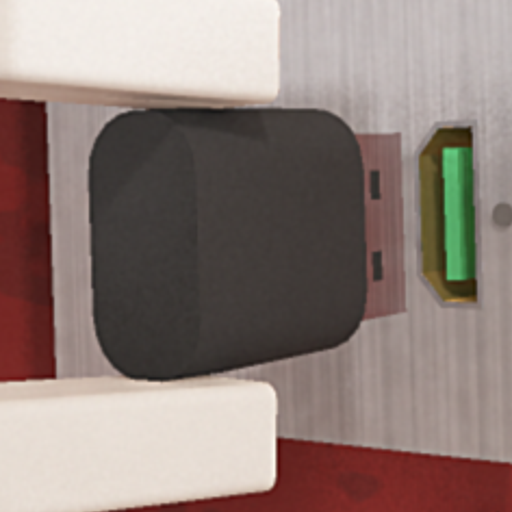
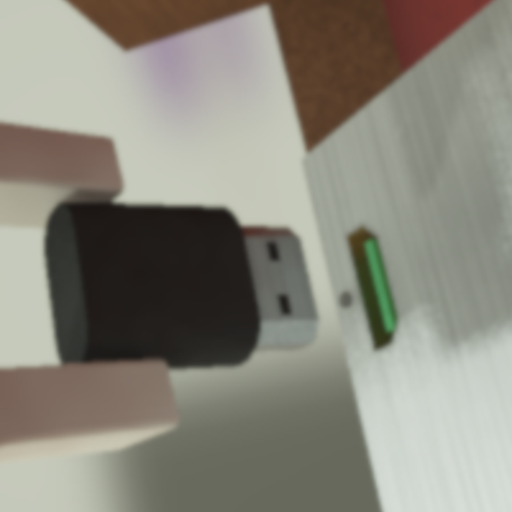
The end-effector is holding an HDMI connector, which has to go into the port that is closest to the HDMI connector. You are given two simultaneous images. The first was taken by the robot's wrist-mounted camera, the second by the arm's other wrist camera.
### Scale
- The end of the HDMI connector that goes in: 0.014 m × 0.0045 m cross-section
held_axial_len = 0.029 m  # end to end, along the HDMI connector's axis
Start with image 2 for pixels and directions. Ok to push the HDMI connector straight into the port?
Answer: Yes. It's lined up and straight, so push it straight in.
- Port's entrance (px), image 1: (447, 214)
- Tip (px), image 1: (380, 222)
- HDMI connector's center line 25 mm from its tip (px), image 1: (178, 242)
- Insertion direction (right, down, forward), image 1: [0.61, -0.04, 0.79]
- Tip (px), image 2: (300, 284)
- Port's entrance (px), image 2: (374, 285)
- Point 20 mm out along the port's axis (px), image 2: (228, 285)
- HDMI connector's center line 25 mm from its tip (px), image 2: (96, 286)
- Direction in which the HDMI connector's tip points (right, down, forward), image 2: [0.91, 0.01, 0.42]
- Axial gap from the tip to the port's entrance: 10.5 mm
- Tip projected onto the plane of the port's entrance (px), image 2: (373, 284)
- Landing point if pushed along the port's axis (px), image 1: (447, 215)
